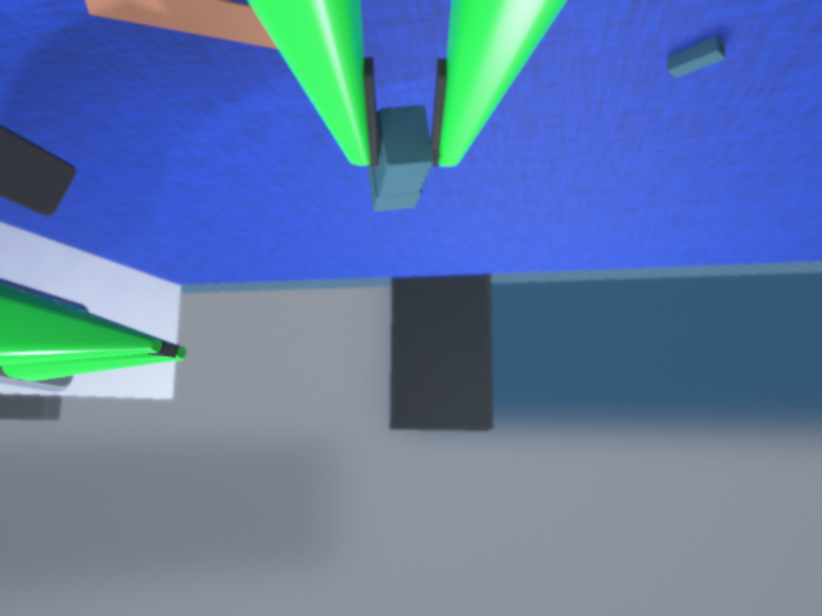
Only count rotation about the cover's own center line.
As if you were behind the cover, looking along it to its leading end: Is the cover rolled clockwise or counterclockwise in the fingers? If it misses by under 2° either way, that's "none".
Counterclockwise
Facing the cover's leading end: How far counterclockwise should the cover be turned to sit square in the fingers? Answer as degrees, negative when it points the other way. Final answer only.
+8
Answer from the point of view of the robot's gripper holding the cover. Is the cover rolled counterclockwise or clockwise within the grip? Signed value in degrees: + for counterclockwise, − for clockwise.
+8
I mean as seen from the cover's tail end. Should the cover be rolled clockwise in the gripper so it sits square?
Yes
